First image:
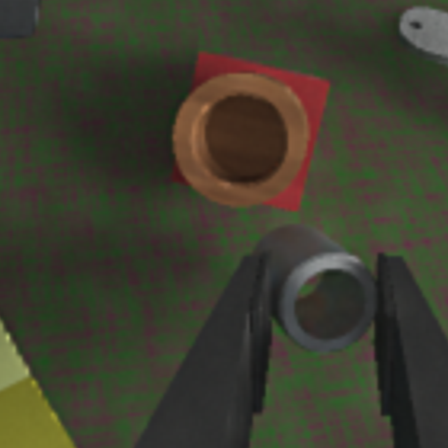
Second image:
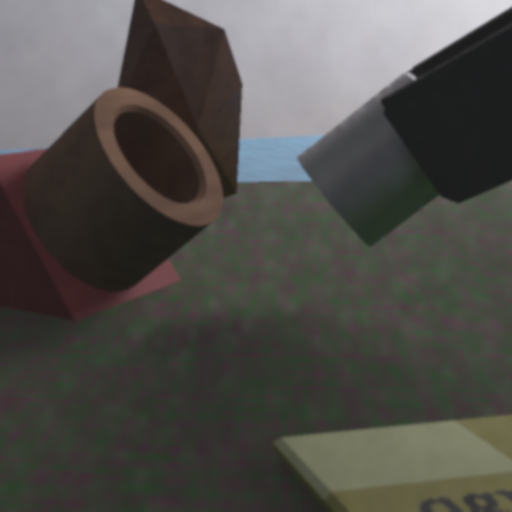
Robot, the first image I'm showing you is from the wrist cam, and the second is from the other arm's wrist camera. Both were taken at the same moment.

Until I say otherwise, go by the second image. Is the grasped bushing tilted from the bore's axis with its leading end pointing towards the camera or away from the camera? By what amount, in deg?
towards, 19 degrees
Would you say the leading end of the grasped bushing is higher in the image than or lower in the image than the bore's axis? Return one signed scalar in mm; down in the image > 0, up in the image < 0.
+22.2
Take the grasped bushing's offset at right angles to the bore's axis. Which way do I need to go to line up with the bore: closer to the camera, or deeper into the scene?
Closer to the camera.
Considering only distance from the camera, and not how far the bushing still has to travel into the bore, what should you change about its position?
Move it closer to the camera
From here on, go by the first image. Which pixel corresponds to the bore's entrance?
(239, 140)
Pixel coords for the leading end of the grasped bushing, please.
(292, 268)
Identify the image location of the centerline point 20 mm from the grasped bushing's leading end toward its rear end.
(327, 302)
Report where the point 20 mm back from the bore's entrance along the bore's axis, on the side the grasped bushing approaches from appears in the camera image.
(226, 151)
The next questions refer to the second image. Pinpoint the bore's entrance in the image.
(160, 152)
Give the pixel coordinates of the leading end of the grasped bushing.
(333, 201)
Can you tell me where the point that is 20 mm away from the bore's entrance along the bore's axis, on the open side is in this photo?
(248, 72)
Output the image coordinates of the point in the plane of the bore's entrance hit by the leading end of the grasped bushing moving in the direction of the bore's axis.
(278, 242)
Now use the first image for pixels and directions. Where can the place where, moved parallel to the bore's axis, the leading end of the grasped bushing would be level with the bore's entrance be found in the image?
(294, 253)
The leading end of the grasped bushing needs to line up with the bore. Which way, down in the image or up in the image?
up
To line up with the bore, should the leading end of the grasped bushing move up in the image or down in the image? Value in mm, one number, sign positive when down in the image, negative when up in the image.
-22.6
